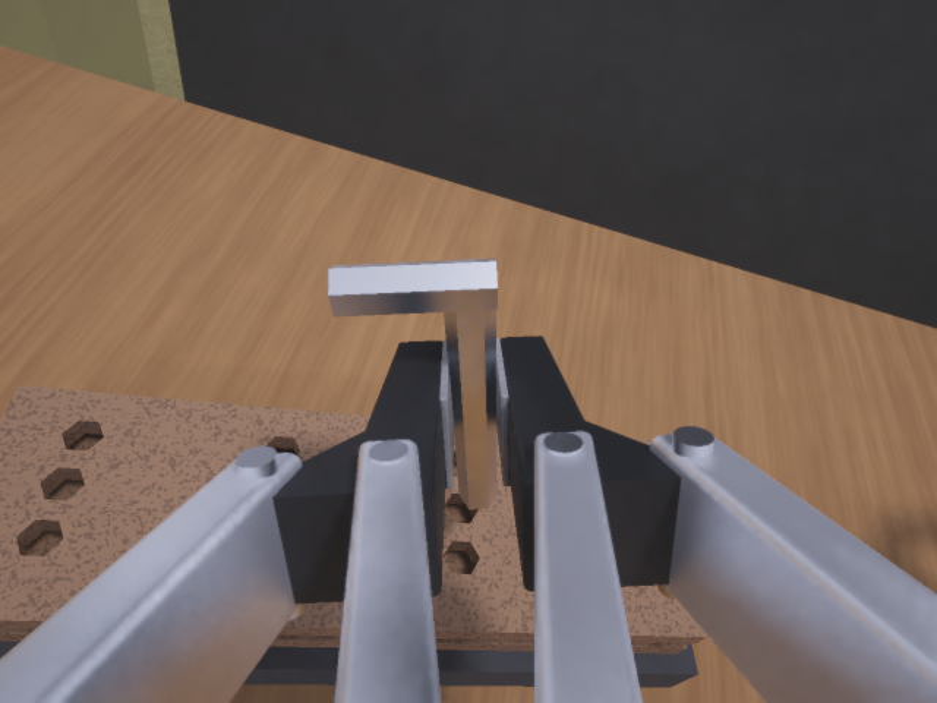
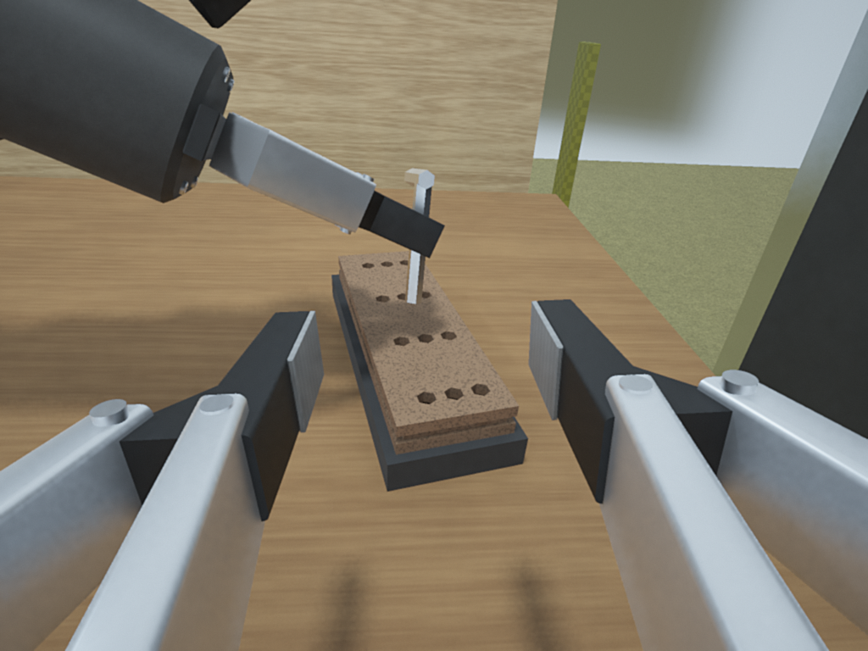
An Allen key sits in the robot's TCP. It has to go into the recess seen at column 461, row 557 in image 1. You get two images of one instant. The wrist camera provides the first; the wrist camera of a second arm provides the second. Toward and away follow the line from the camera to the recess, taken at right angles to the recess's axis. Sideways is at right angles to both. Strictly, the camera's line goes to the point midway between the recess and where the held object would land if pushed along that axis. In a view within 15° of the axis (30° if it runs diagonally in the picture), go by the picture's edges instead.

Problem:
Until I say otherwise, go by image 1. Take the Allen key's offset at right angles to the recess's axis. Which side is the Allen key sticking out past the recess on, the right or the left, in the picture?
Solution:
left

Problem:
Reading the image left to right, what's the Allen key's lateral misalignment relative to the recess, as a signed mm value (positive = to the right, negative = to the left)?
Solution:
-2.5 mm

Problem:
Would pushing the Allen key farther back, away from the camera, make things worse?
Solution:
Yes

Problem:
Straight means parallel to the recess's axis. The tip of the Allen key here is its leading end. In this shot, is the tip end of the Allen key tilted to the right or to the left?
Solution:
It's tilted to the right.
